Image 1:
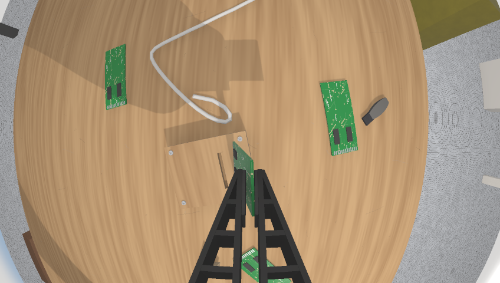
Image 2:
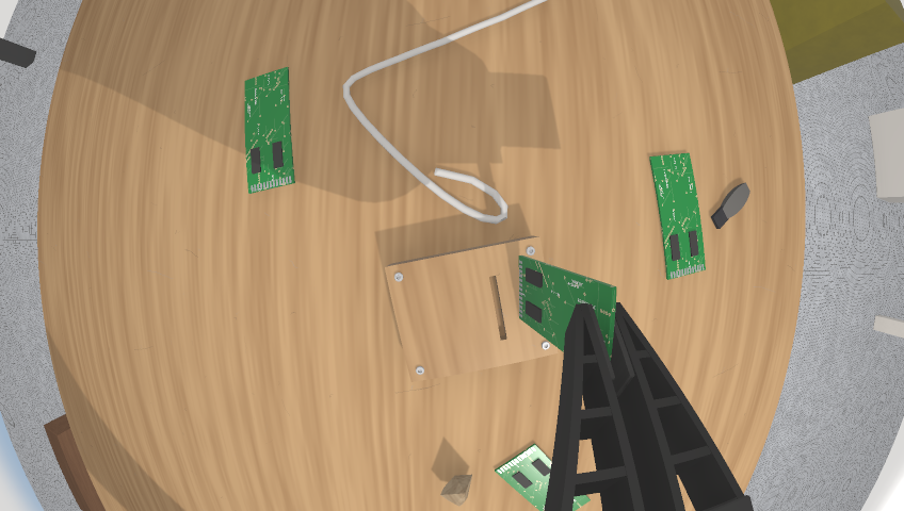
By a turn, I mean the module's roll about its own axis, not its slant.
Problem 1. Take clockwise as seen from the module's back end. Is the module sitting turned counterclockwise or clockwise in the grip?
counterclockwise

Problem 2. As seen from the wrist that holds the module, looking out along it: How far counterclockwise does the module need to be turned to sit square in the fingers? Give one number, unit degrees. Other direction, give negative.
-2.3
